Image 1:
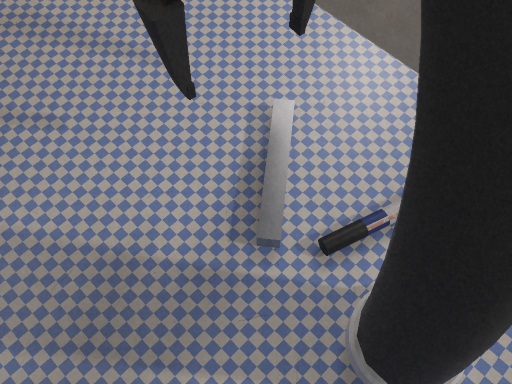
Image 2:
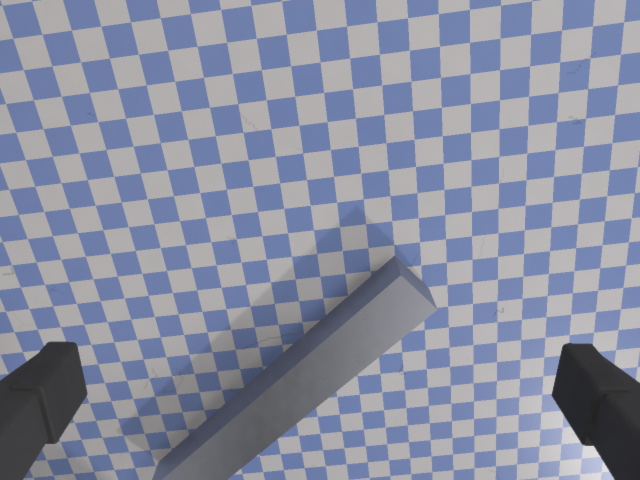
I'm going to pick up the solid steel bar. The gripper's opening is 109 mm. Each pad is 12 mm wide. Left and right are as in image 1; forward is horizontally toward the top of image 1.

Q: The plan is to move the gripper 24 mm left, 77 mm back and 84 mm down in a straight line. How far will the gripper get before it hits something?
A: About 90 mm
